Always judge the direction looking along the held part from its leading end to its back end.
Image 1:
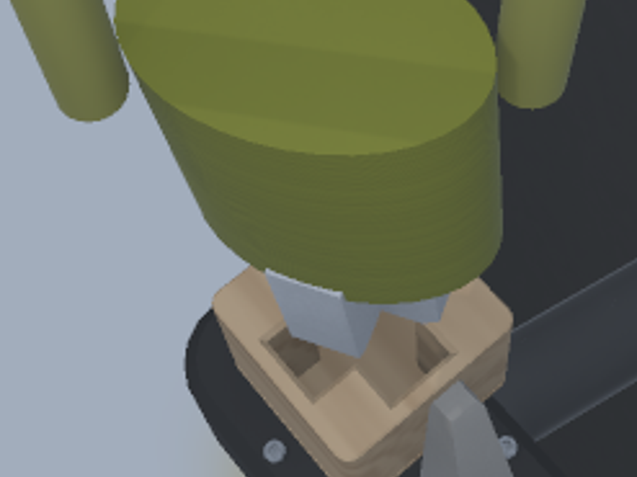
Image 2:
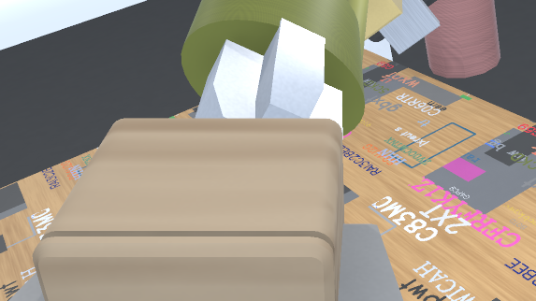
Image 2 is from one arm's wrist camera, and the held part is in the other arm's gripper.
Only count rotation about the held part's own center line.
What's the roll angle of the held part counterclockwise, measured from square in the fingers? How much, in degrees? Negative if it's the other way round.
23

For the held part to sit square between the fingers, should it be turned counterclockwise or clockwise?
clockwise
